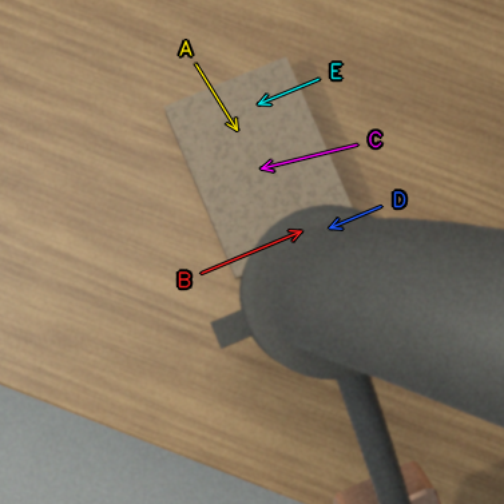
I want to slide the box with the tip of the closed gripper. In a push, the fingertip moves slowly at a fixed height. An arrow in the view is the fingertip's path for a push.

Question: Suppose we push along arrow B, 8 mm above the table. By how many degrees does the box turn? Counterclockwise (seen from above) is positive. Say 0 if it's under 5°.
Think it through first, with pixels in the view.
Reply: The push goes from (201, 273) to (300, 231).
In the view, it goes mostly right.
The center of mass is at (260, 169).
The push's line passes below the center of mass.
Pushing right, below the center of mass, turns it counterclockwise.
Answer: 36
